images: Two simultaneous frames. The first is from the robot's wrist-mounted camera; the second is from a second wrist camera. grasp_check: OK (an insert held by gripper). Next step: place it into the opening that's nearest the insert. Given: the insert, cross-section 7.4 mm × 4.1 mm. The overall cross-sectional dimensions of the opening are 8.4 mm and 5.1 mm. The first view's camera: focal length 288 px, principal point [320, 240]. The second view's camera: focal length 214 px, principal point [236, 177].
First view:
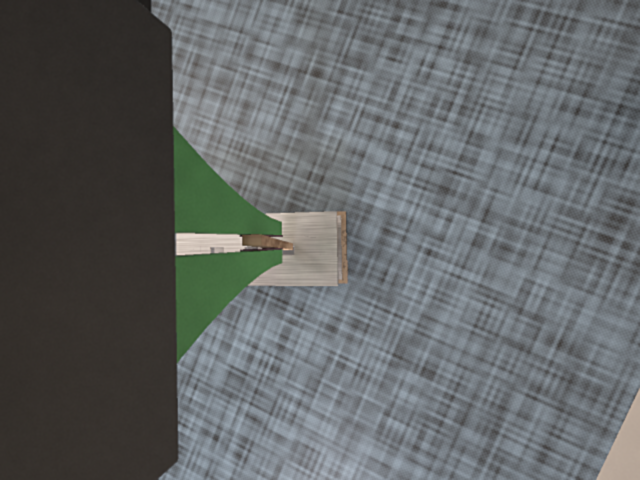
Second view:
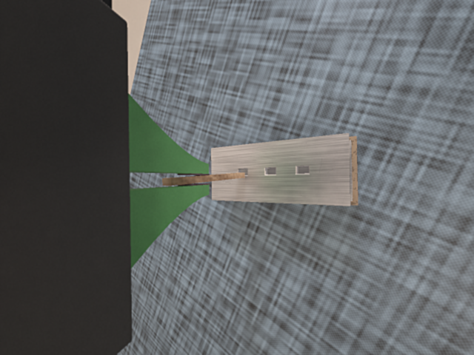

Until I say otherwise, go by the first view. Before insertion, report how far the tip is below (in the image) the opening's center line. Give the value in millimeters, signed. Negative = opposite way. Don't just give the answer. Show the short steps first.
Tip at [287, 246], opening at [287, 250]
Gap along the axis ≈ 2.0 mm
Pushed straight in, it lands at [287, 246]
Its miss has a component of 3.9 px toward the top of the picture
Scale that way ≈ 1.6 px/mm
Offset = 3.9 / 1.6 = 2.4 mm
=> -2.4
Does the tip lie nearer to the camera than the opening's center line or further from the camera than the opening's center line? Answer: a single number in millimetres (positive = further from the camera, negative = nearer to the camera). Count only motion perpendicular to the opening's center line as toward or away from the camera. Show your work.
The first view: tip at [287, 246], opening at [287, 250]
The second view: tip at [240, 175], opening at [242, 172]
Let g be the gap along the axis, d the offset away from the first view's camera, and s the offset downward in the first view
s ≈ -2.4 mm
In the first view it looks -0.2 mm out along the axis: 0.27 g + 0.96 d + 0.02 s = -0.2
In the second view it looks 1.3 mm out along the axis: 0.49 g - 0.86 d + 0.12 s = 1.3
Solving: g = 2.0 mm, d = -0.7 mm
=> -0.7
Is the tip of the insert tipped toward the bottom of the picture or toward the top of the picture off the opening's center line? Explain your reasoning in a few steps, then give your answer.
Tip at [287, 246]
50 mm back along its center line: [265, 242]
If it were straight, that would be at [256, 248]
The difference has a component of 5.3 px toward the top of the picture
At about 2.25 px/mm, that's 5.3 / 2.25 = 2.4 mm
Its rear end leans asin(2.4 / 50) = 3° that way, so its tip points toward the bottom of the picture
=> Down
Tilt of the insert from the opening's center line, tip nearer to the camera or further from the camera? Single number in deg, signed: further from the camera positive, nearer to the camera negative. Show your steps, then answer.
If it were straight, the insert would be seen about 16° from end-on
It's seen about 11° from end-on
Its rear end leans 16 - 11 = 5° nearer to the camera, so its tip points further from the camera
=> +5
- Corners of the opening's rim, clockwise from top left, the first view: [280, 246], [293, 246], [293, 254], [280, 254]
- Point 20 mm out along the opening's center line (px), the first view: [277, 251]
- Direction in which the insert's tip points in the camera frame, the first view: [0.08, 0.06, 1.00]
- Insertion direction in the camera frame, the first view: [0.16, 0.00, 0.99]
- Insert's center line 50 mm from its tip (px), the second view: [194, 179]
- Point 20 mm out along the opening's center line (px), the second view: [229, 171]
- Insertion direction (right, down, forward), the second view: [0.51, 0.00, 0.86]
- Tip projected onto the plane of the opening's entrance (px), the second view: [242, 175]
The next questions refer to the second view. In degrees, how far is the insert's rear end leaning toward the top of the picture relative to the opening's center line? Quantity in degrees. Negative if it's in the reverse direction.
-3
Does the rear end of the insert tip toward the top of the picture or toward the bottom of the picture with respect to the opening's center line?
Down
